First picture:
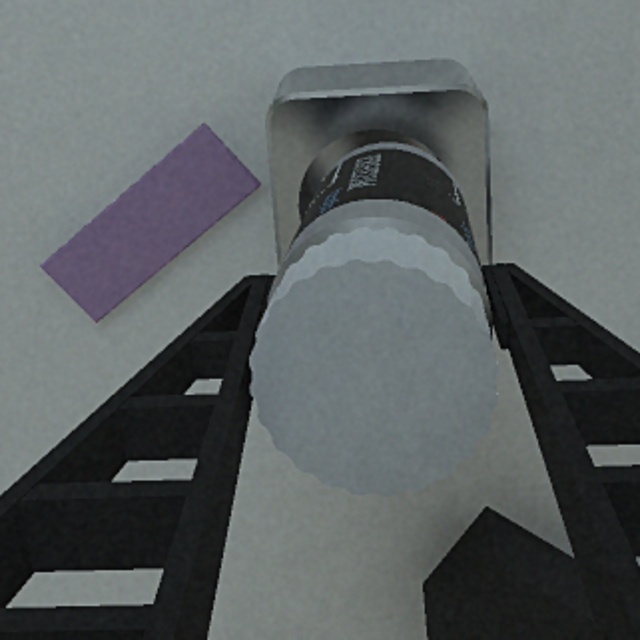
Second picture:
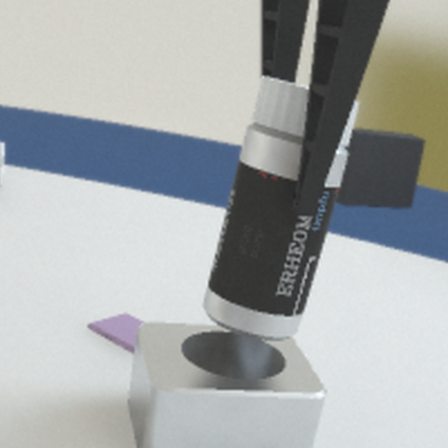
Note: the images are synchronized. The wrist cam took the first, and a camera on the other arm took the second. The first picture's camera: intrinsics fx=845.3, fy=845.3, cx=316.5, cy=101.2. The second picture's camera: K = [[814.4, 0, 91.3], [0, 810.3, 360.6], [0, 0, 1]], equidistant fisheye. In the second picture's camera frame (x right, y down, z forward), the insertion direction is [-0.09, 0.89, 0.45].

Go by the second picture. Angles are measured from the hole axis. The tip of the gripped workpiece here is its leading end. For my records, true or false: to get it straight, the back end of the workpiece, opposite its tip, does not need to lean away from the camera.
True
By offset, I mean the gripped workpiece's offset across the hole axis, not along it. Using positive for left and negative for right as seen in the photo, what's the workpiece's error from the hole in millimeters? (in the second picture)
-3 mm
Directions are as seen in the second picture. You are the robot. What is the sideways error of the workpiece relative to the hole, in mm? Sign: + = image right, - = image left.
+3 mm
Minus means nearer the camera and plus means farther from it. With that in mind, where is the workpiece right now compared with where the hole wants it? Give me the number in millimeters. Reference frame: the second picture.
-2 mm
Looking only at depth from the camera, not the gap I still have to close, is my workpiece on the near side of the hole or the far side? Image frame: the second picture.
It's on the near side.
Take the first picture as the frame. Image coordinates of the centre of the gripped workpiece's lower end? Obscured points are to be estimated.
(389, 214)
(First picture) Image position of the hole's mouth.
(376, 204)
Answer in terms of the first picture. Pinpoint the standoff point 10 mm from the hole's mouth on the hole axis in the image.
(376, 223)
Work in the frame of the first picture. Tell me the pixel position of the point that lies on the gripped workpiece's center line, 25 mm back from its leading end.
(384, 257)
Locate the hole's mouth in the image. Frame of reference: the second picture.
(233, 354)
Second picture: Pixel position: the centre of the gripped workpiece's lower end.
(248, 323)
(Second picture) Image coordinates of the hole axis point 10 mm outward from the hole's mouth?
(239, 322)
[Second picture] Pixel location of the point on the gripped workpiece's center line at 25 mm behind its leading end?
(272, 238)
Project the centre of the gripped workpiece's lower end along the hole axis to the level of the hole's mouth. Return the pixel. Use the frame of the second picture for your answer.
(242, 358)
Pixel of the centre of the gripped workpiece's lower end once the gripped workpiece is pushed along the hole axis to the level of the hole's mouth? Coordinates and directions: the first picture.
(387, 194)
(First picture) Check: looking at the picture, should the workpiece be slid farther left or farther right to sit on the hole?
Farther left
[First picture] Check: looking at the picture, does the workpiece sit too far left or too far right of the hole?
Too far right
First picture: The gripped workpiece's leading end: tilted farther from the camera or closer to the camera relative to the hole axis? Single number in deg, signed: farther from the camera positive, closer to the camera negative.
6
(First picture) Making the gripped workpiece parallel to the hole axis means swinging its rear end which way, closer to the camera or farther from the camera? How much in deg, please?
6° farther
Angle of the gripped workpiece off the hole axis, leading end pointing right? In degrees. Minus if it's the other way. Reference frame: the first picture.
3
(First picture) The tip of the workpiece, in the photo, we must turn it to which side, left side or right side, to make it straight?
left
